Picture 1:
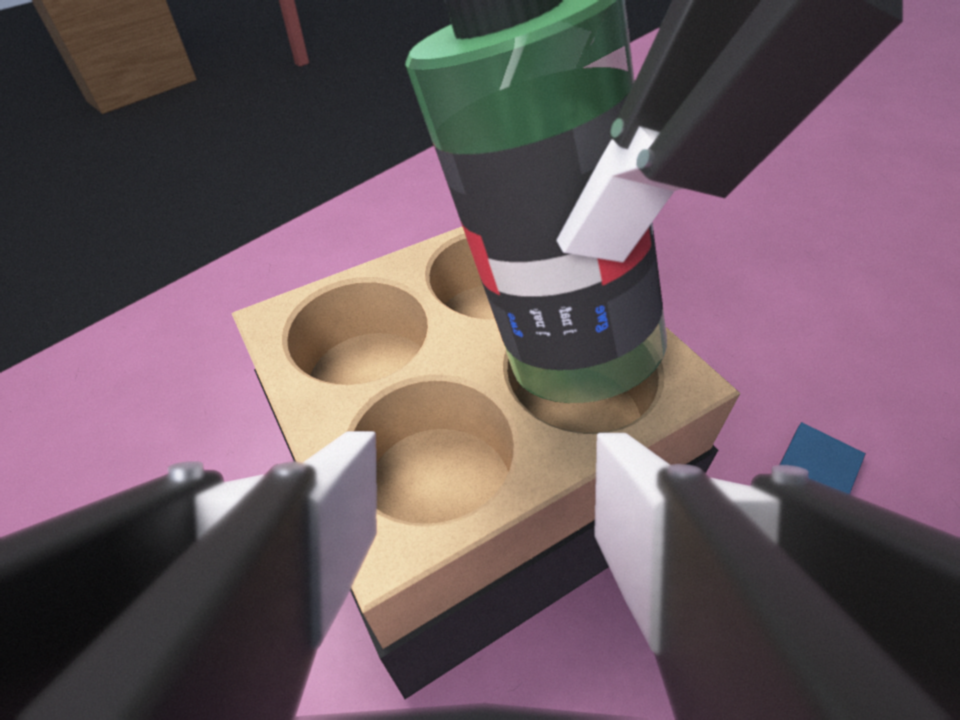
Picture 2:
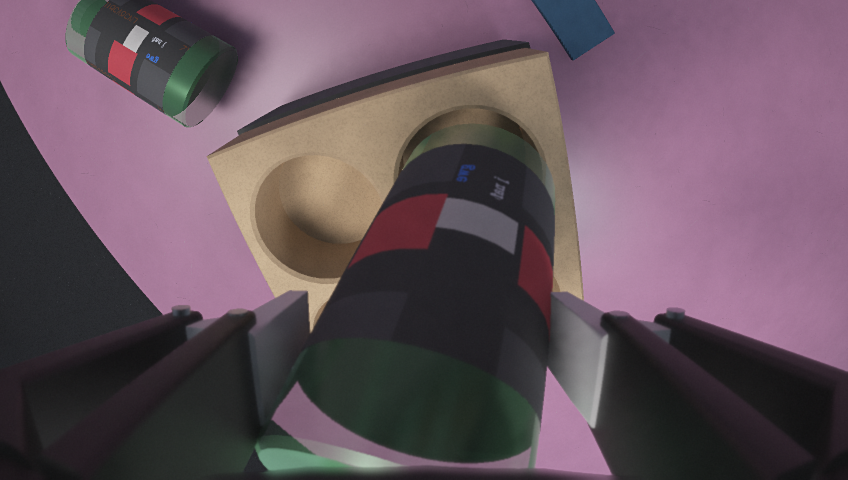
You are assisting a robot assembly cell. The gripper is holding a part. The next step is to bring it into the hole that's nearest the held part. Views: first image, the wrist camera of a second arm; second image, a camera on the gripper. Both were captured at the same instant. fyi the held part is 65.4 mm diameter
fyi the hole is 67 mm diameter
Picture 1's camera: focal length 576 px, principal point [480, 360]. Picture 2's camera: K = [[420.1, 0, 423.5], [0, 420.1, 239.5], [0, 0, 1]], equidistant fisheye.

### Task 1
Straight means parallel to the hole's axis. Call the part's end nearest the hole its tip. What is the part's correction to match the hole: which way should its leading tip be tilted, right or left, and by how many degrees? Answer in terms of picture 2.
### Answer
Left, 17 degrees
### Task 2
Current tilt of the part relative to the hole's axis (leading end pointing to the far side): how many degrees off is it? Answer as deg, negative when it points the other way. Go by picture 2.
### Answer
-8
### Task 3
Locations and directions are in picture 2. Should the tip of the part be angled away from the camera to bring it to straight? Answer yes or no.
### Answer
yes
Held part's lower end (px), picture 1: [587, 351]
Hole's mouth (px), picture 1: [582, 366]
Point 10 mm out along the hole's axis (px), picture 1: [585, 351]
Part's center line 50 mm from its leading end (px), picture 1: [563, 250]
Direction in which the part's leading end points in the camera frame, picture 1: [0.29, 0.74, 0.60]
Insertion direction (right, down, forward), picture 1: [0.02, 0.65, 0.76]
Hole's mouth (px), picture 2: [471, 182]
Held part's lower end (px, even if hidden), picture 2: [478, 191]
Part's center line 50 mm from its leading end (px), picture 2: [455, 273]
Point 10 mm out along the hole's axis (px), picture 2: [473, 190]
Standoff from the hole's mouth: 0.0121 m
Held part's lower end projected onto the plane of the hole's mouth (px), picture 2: [475, 182]
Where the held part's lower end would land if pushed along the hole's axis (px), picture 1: [584, 369]
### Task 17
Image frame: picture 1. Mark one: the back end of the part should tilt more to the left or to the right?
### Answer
right
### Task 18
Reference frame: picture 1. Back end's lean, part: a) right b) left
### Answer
b
